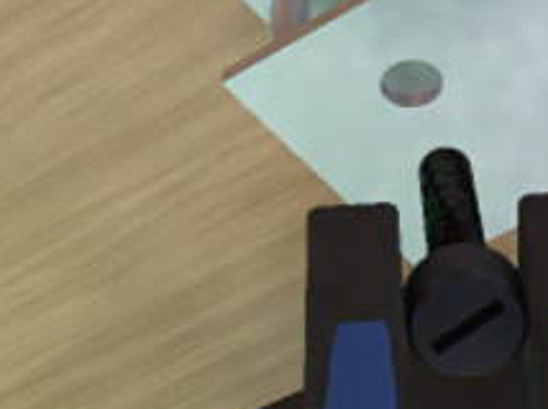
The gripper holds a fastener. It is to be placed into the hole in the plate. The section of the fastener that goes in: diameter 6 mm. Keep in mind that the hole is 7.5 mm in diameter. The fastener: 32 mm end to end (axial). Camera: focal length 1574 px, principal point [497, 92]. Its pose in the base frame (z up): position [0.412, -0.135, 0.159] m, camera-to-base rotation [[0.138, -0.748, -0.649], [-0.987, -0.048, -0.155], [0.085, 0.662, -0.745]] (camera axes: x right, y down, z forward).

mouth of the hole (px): [411, 83]
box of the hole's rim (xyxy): [379, 59, 443, 107]
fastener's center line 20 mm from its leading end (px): [458, 261]
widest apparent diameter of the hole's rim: 64 px
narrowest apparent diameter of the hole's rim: 48 px
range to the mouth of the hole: 18.4 cm
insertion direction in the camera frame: [-0.09, -0.66, 0.75]
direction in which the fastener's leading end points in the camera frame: [-0.09, -0.40, 0.91]
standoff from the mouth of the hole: 16 mm
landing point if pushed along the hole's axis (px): [436, 73]
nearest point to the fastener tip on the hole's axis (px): [418, 180]

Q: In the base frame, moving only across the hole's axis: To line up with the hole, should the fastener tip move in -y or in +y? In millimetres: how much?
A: 3 mm +y

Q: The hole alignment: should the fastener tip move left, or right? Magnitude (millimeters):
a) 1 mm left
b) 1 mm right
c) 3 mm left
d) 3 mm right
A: c

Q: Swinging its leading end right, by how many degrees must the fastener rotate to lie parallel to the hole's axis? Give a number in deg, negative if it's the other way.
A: 1

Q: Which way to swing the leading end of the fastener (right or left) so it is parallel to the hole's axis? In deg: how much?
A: 1° right

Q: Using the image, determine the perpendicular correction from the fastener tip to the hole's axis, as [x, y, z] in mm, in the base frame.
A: [-1.8, 2.7, 0.0]

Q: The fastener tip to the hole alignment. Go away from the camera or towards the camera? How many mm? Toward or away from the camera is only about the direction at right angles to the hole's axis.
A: 1 mm away

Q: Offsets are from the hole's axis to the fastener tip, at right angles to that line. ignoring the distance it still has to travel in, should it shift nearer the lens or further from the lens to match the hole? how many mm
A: further from the lens, 1 mm

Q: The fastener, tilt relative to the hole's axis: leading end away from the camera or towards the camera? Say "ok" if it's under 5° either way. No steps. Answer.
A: away

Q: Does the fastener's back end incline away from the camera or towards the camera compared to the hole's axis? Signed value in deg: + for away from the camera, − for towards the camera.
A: -18

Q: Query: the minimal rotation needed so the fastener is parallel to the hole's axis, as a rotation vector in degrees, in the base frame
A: [2, -18, 0]
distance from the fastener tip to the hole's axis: 3 mm
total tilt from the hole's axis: 18°
